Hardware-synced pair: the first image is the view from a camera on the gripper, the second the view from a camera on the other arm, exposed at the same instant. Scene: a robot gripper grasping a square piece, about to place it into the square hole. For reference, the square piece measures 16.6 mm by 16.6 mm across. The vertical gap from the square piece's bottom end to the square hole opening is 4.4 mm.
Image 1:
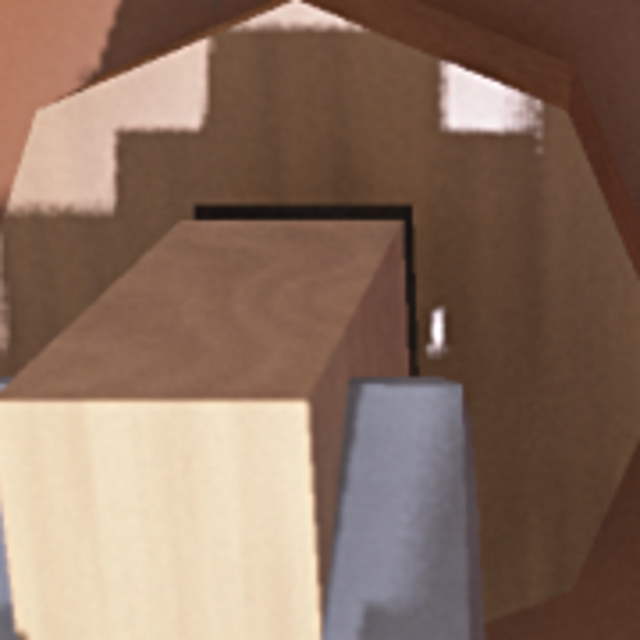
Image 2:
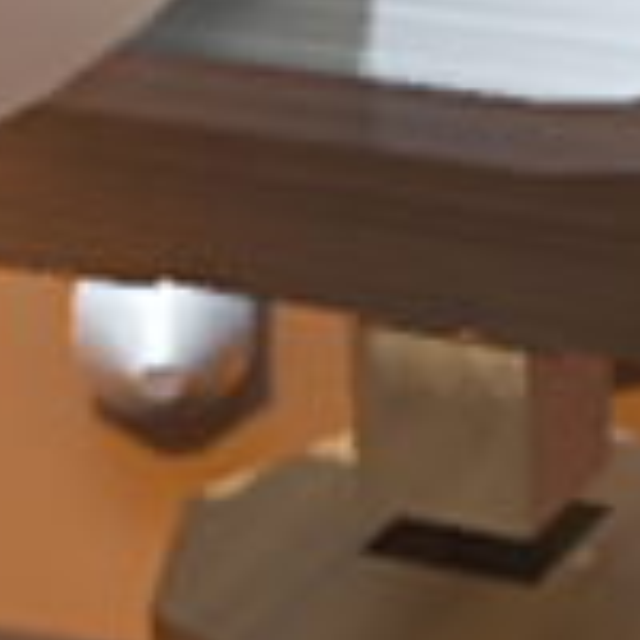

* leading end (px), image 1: (298, 325)
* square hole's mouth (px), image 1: (309, 309)
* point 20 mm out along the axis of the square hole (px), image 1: (255, 395)
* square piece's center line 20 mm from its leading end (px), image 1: (240, 418)
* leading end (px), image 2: (485, 483)
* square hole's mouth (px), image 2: (486, 529)
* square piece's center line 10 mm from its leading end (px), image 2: (482, 378)
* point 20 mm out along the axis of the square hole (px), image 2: (480, 318)
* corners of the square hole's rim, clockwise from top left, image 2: (355, 552), (444, 474), (614, 506), (532, 587)
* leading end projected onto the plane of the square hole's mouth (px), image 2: (486, 529)
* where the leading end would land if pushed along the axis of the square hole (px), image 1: (309, 309)
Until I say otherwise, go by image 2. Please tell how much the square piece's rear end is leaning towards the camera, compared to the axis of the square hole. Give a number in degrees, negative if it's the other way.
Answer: 0
